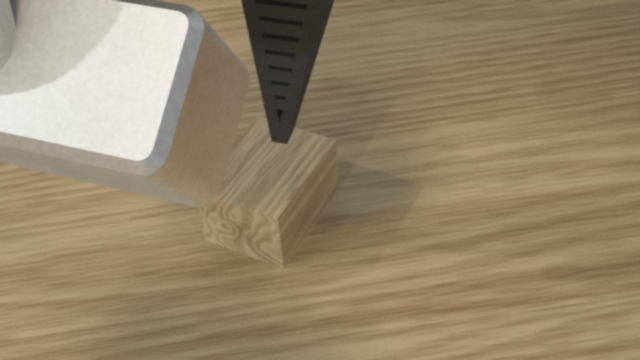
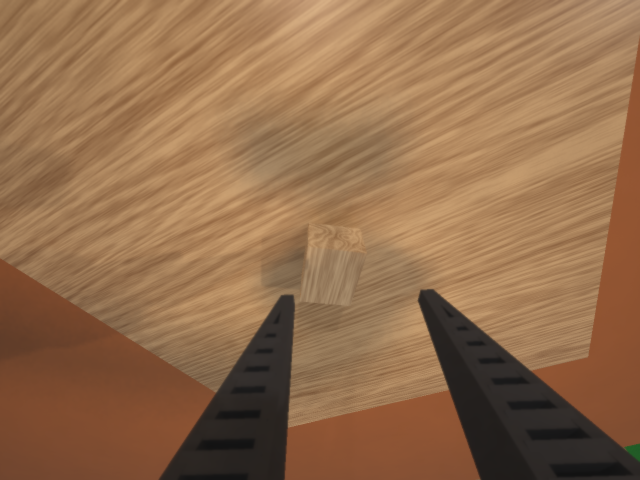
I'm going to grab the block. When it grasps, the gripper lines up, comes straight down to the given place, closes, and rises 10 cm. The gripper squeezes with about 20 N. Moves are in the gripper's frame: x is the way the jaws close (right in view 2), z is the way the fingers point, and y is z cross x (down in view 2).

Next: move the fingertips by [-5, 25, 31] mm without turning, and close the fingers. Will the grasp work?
No
